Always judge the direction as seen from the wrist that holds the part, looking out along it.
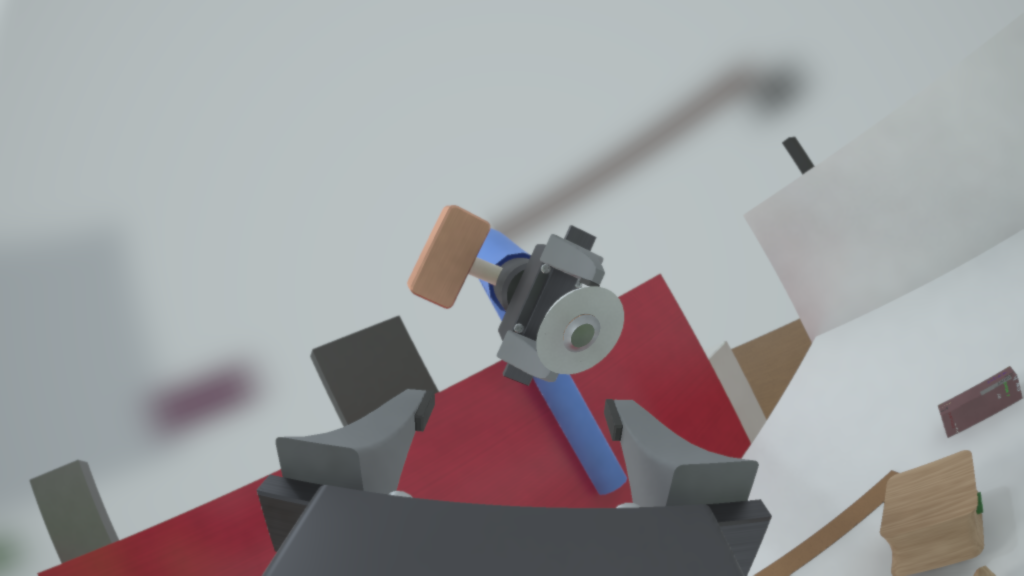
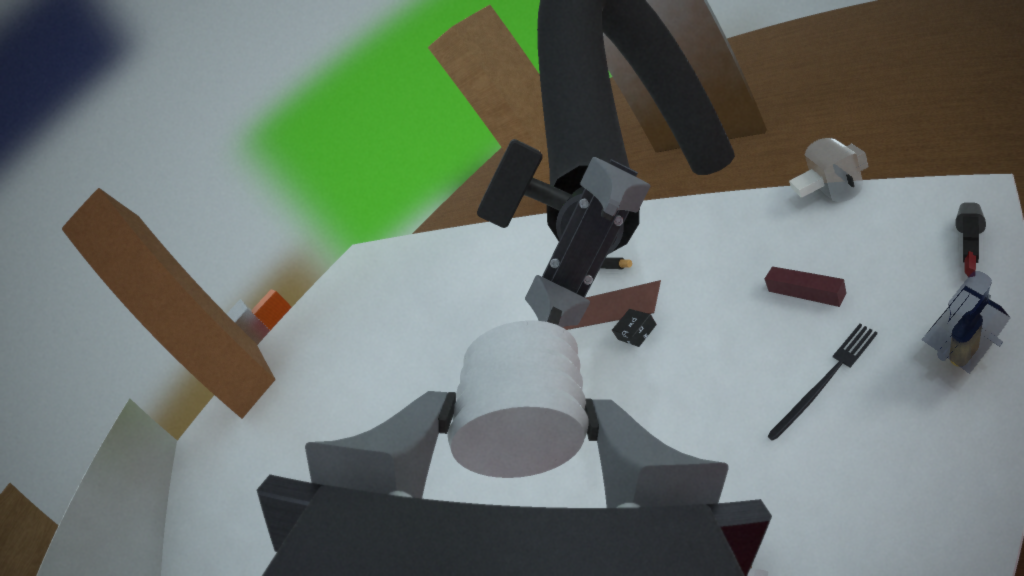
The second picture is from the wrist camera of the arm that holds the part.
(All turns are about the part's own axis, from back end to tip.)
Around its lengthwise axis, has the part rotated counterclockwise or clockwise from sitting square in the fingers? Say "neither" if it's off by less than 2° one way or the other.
Counterclockwise
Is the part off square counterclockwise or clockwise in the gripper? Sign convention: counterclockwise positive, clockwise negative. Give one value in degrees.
20
